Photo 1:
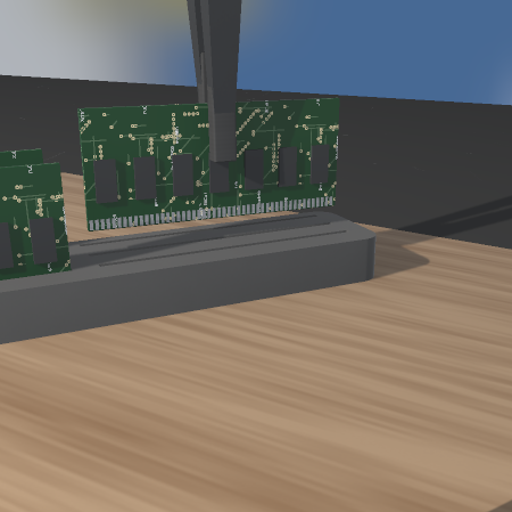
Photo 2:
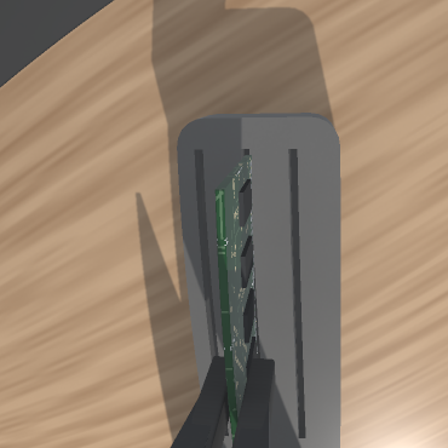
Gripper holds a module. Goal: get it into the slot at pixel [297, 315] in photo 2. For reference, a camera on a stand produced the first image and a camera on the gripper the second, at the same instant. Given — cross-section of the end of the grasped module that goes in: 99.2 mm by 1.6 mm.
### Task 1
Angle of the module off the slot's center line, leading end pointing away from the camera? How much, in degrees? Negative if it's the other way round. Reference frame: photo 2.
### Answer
1
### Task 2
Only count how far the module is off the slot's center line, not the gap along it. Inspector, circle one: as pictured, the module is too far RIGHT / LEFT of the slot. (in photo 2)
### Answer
Left
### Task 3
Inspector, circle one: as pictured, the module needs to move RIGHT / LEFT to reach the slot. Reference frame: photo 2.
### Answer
Right
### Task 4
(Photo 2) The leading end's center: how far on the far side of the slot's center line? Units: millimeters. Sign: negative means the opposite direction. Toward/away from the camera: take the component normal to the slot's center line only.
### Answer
1.9
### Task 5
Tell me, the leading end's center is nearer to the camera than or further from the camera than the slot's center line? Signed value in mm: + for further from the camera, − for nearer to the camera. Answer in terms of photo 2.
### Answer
1.9
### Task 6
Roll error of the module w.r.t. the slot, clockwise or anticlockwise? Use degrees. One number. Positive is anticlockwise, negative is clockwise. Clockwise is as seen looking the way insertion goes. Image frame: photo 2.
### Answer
-1
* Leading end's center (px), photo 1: (219, 217)
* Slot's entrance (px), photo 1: (232, 247)
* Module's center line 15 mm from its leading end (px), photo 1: (218, 177)
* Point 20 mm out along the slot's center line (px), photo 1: (231, 193)
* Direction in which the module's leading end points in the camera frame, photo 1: [-0.03, 0.91, 0.41]
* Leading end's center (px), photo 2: (253, 328)
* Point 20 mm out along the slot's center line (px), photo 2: (295, 351)
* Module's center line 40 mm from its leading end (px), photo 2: (235, 417)
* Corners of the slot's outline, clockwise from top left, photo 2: (288, 155), (297, 155), (305, 434), (298, 434)
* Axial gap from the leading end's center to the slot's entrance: 8.3 mm
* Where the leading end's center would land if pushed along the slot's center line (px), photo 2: (256, 315)
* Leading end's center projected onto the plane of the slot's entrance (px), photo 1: (220, 238)
